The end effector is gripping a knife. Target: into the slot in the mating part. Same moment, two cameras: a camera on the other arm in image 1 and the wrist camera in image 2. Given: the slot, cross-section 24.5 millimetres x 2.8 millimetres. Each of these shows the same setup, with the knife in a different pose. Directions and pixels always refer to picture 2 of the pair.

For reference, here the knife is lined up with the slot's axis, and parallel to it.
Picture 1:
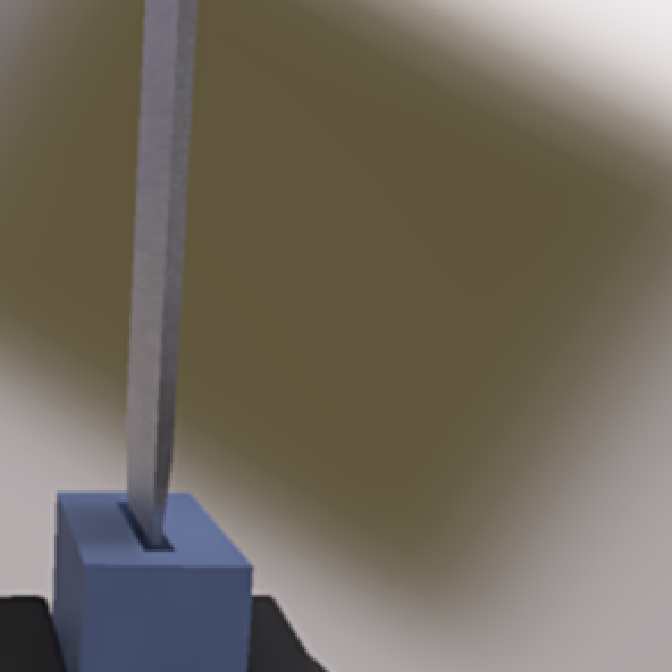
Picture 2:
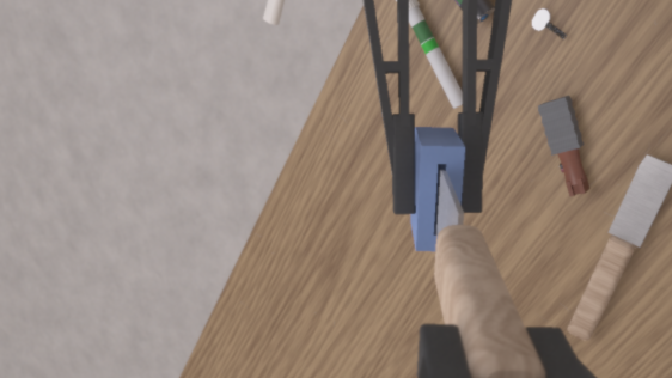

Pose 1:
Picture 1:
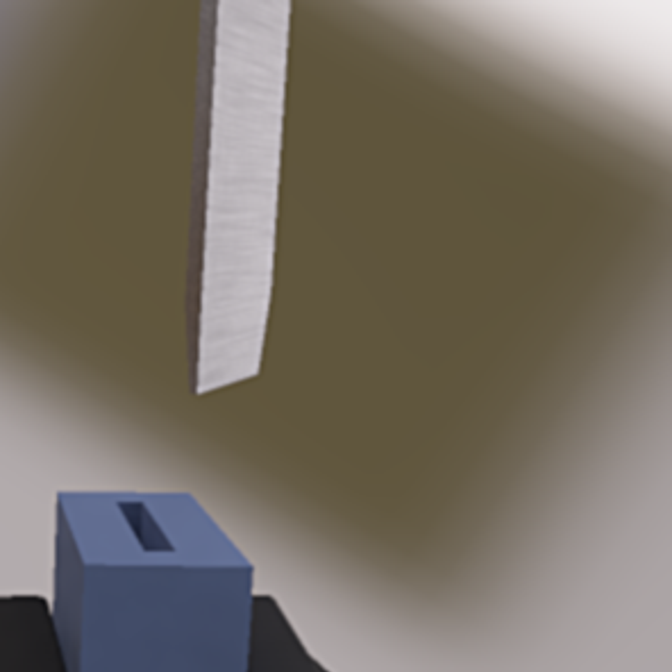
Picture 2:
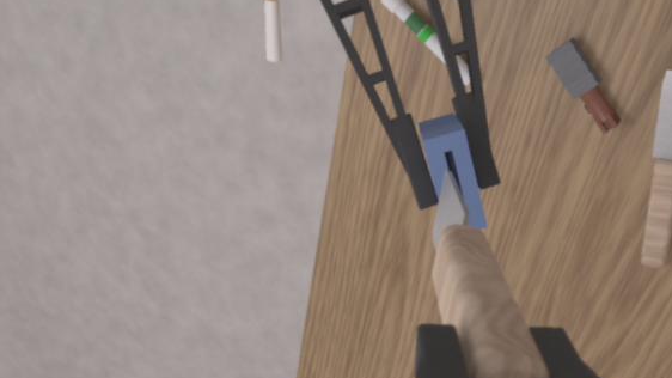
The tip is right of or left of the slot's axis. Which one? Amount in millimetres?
6.7 mm left
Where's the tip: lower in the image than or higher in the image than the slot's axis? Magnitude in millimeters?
2.0 mm lower
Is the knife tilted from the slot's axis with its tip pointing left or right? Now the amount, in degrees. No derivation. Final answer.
0.1° left
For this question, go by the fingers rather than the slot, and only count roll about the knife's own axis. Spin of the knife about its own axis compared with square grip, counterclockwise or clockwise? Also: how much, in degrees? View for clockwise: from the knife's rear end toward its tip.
7.9° clockwise
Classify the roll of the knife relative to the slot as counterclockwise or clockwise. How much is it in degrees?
25.6° clockwise
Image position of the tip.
[440, 200]
